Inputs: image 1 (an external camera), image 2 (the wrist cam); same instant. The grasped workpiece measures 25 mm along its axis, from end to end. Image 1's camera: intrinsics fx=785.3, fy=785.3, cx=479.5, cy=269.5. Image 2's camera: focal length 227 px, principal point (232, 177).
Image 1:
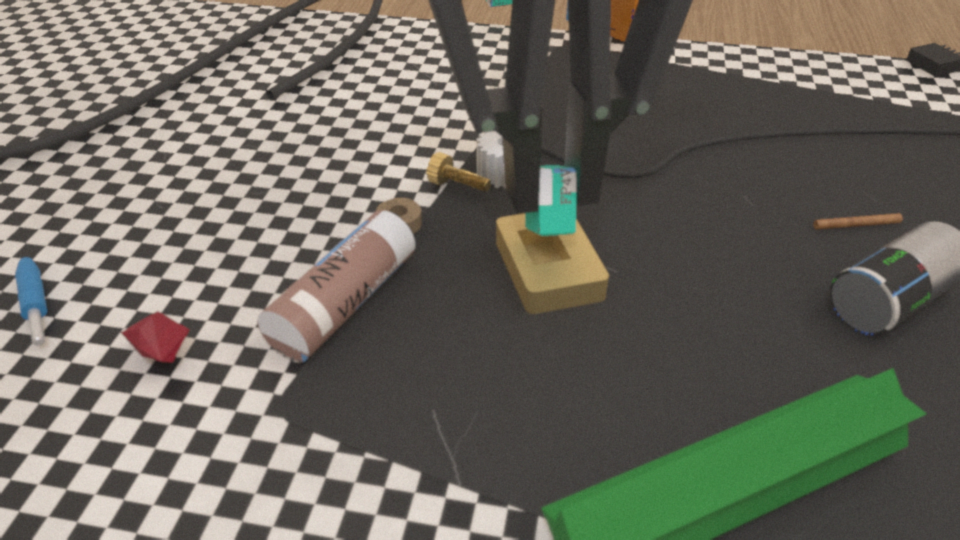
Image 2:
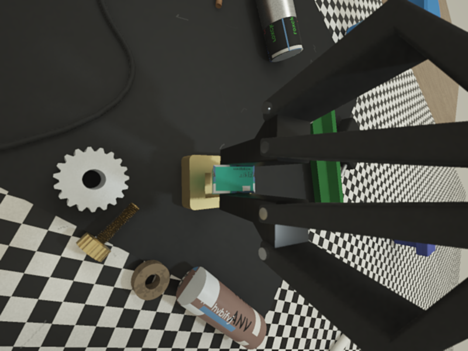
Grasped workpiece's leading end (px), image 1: (549, 231)
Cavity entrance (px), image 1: (543, 244)
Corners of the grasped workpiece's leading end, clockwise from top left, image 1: (527, 229), (557, 227), (572, 234), (541, 236)
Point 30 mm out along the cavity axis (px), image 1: (547, 182)
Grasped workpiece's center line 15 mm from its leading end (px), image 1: (549, 193)
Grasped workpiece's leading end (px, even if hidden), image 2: (229, 182)
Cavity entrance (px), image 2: (220, 184)
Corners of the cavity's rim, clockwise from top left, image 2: (204, 172), (234, 172), (234, 195), (205, 198)
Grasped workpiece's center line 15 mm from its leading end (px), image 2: (232, 180)
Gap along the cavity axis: 7.3 mm
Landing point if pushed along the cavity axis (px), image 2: (222, 182)
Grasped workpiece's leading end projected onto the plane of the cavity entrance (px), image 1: (548, 246)
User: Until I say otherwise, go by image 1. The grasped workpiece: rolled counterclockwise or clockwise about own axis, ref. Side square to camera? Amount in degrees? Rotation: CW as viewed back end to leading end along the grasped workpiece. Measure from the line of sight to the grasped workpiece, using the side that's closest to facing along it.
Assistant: 17.1° counterclockwise
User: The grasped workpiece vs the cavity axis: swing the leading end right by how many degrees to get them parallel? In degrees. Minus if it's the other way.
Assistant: -4.4
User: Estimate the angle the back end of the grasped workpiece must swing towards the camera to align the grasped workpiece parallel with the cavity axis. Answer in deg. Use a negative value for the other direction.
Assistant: 29.9
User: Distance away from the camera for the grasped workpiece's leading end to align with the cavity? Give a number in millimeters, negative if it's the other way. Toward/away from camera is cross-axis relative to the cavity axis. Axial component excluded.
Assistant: 0.9
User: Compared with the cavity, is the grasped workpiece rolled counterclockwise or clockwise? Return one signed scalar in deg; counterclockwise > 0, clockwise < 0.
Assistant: -2.3
